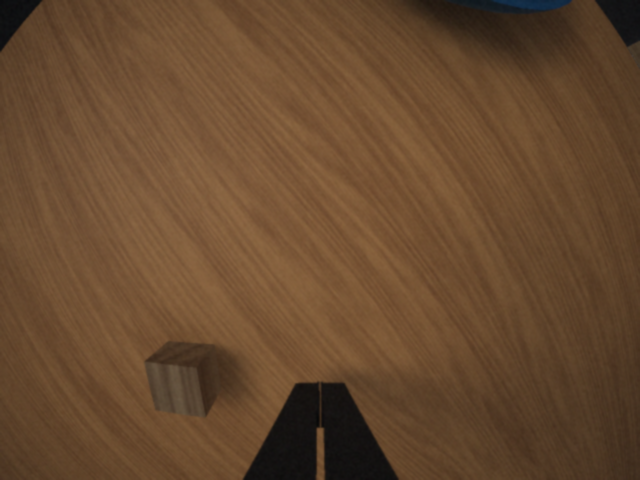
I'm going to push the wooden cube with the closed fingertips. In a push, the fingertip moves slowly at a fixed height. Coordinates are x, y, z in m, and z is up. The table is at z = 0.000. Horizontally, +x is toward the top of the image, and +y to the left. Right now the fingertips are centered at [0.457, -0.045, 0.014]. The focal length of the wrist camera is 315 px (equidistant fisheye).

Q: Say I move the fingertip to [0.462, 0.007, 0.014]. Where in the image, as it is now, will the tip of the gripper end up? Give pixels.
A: [173, 365]

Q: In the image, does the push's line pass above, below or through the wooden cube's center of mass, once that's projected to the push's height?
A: Above it

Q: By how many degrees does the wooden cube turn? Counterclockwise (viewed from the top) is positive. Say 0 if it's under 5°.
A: 42

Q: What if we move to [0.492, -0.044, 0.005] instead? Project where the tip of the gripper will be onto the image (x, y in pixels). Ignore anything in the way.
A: [315, 283]
